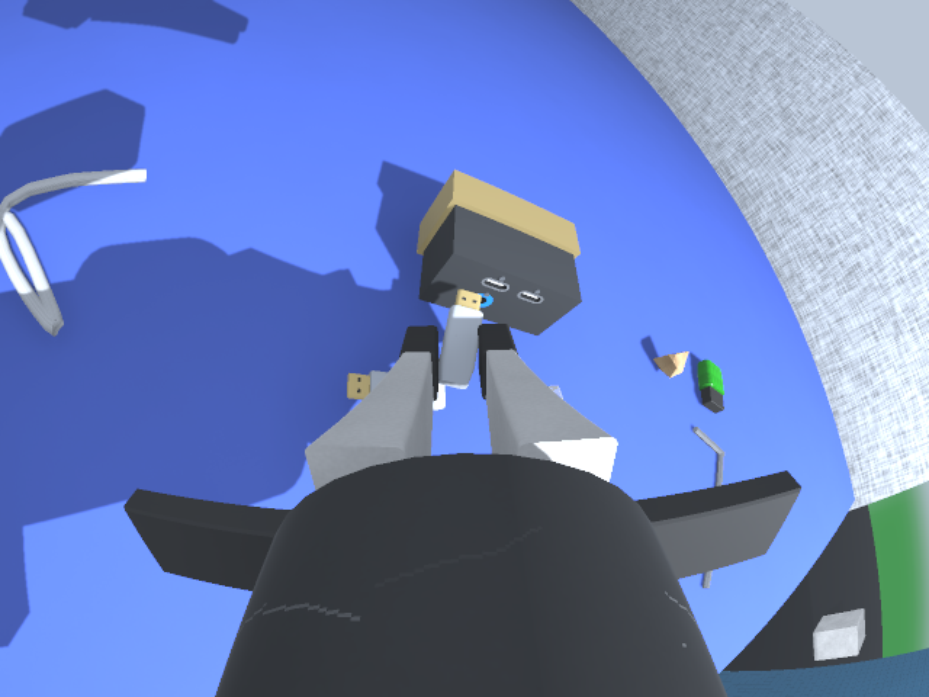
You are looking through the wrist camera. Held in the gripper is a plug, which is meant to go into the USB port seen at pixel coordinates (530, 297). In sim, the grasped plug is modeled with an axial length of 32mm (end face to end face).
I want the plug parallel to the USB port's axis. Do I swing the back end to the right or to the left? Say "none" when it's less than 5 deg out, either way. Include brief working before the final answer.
Leading end at (469, 293)
30 mm back along its center line: (454, 377)
If it were straight, that would be at (468, 374)
The difference has a component of 15.6 px to the left
At about 3.3 px/mm, that's 15.6 / 3.3 = 4.7 mm
Its back end leans asin(4.7 / 30) = 9° that way, so its leading end points to the right
=> right

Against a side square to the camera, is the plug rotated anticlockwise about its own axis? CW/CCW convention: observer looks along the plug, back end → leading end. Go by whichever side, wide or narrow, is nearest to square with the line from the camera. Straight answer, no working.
no

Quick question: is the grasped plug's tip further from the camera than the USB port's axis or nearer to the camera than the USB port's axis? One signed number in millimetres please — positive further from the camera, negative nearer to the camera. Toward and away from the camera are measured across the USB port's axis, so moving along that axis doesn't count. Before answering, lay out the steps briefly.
Leading end at (469, 293), USB port at (530, 297)
Gap along the axis ≈ 6.9 mm
Pushed straight in, it lands at (470, 276)
Its miss has a component of 22.8 px nearer to the camera
Scale that way ≈ 1.71 px/mm
Offset = 22.8 / 1.71 = 13.3 mm
=> -13.3

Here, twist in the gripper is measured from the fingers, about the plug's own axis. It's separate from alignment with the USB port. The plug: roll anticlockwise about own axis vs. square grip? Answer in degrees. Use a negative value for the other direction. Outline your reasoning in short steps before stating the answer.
Across its leading end, its midline runs from (458, 289) to (481, 296)
Square in the fingers, that would run from (457, 291) to (481, 294)
So it's rolled about 15° clockwise
=> -15

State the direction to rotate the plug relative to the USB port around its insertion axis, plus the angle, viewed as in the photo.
clockwise, 12°

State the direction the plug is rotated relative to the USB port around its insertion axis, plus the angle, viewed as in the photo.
counterclockwise, 12°

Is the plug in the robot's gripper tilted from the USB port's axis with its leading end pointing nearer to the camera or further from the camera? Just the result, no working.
nearer

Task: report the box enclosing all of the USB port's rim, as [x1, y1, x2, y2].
[520, 292, 540, 302]

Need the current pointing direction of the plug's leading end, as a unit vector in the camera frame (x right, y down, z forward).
[0.17, -0.90, 0.40]

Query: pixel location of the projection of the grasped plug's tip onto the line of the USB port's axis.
(531, 313)

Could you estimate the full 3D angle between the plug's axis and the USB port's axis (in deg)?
11 deg
